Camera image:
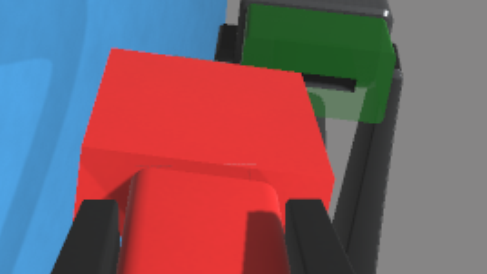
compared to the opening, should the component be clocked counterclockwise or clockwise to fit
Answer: counterclockwise

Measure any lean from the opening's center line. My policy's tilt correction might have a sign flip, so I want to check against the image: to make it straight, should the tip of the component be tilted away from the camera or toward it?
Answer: The tip should be tilted toward the camera.

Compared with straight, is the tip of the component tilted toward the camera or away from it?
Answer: The tip is tilted 7° away from the camera.

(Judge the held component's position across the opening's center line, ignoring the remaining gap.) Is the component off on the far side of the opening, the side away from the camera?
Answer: No

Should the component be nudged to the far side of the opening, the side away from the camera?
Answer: Yes

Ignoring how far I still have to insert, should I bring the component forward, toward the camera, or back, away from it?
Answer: I should bring it back.

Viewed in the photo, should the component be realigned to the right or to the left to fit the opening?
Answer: Right

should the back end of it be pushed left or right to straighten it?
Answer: left

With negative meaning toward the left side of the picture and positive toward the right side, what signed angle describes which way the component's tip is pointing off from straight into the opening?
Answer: -5°
